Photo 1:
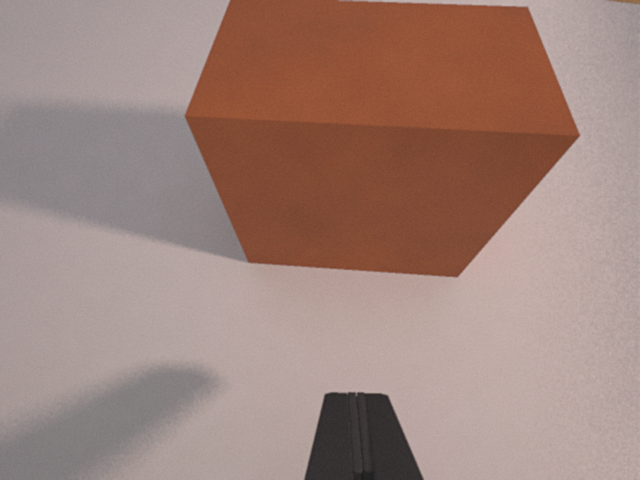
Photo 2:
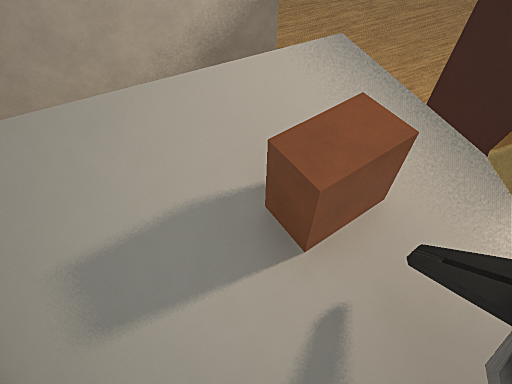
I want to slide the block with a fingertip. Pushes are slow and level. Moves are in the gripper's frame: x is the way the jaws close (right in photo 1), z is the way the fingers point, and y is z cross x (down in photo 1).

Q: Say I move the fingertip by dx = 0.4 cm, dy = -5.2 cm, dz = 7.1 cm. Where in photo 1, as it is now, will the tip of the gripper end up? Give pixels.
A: (359, 178)

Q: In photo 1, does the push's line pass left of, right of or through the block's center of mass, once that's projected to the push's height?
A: Through it

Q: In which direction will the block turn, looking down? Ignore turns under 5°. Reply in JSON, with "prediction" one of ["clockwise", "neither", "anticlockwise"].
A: {"prediction": "neither"}
